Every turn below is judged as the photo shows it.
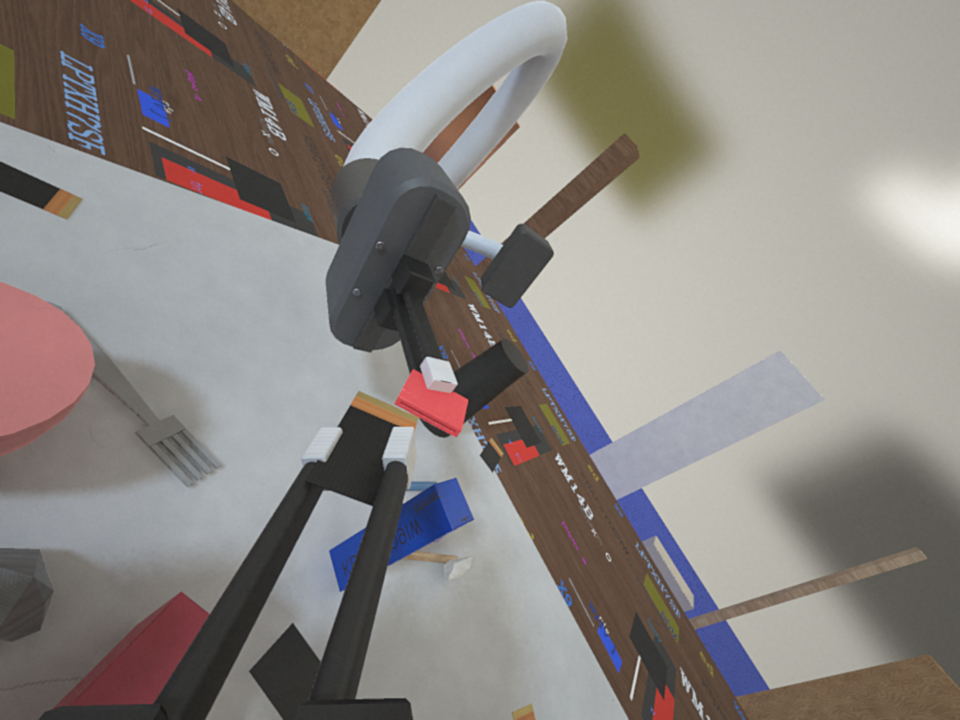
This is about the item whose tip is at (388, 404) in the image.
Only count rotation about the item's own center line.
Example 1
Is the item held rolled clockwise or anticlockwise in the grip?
Clockwise

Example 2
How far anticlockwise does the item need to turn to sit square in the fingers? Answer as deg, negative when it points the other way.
+29.2
